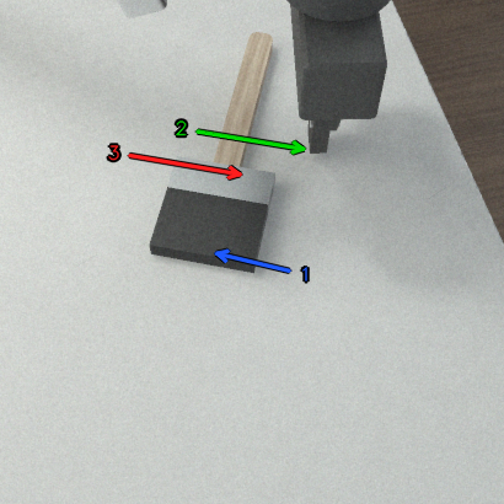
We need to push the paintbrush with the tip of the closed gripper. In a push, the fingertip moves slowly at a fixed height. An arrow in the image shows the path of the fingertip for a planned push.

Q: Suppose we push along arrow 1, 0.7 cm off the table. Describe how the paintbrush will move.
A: It slides, and turns clockwise by about 15° (seen from above).

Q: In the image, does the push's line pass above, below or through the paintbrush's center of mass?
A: Below it

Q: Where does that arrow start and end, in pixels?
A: From (288, 270) to (217, 253)
